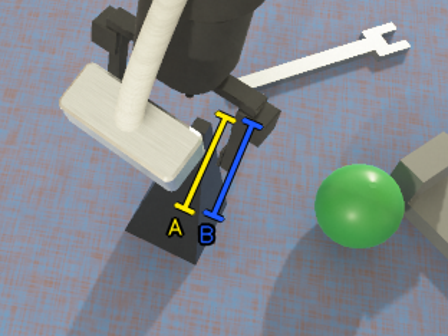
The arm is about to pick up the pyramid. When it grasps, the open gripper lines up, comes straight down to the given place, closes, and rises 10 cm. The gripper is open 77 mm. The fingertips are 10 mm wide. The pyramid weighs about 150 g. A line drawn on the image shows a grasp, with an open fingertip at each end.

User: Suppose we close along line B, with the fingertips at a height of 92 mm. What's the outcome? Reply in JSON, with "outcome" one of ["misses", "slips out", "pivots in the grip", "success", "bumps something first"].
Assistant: {"outcome": "misses"}
